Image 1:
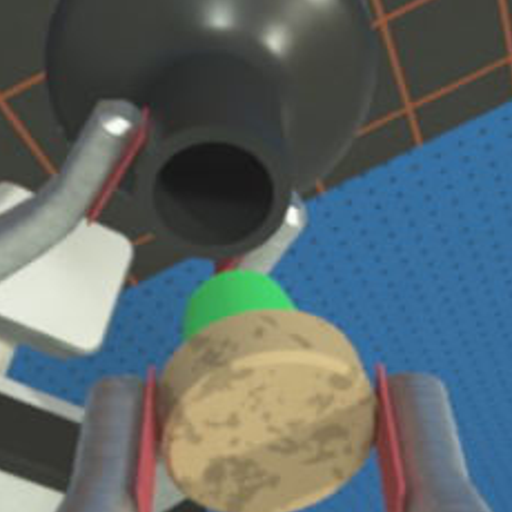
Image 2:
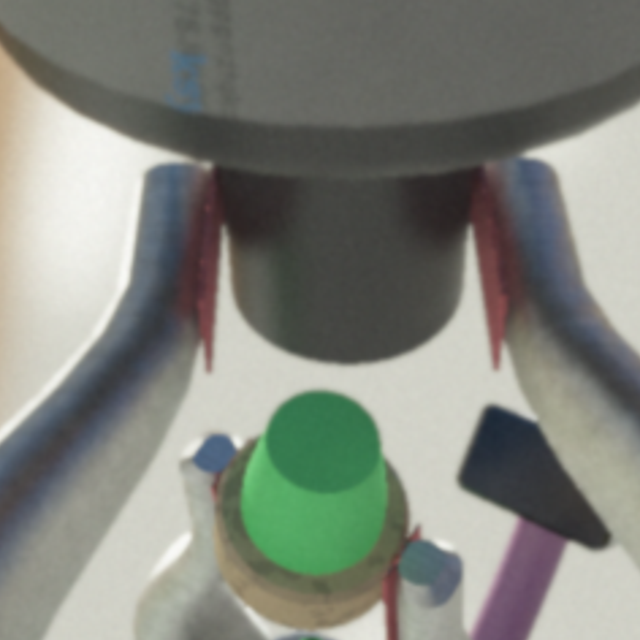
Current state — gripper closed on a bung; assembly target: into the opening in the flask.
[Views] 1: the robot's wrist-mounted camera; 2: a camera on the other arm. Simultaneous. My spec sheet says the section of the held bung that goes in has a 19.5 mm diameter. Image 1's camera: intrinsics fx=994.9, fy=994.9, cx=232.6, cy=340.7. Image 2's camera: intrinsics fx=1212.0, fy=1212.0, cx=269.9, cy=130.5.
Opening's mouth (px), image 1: (213, 196)
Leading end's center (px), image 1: (235, 314)
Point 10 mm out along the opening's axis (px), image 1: (214, 229)
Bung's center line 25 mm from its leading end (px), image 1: (269, 429)
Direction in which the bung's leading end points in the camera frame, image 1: [-0.16, -0.60, 0.79]
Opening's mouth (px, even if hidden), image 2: (346, 275)
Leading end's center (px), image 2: (323, 439)
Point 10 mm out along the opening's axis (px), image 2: (346, 335)
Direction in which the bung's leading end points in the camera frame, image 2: [0.05, -0.70, -0.71]
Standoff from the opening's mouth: 30 mm
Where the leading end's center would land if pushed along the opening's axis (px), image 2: (319, 271)
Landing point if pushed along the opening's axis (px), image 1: (230, 200)
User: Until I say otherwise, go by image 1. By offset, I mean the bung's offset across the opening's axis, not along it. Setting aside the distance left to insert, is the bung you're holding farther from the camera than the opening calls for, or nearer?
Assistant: Farther
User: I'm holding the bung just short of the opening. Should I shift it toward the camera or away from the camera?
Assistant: I should shift it toward the camera.
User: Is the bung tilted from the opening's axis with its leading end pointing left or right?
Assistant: Left
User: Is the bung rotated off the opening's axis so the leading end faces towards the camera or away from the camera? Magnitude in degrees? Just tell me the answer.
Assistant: Away, 3 degrees
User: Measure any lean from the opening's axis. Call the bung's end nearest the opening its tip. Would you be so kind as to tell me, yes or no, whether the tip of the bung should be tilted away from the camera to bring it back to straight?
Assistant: No
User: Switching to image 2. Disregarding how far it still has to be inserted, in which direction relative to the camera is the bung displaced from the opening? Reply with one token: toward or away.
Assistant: away
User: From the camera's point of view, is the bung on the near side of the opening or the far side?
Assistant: The far side.
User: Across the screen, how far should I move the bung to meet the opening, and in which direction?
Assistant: 3 mm to the right
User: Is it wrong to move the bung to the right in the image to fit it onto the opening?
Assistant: No
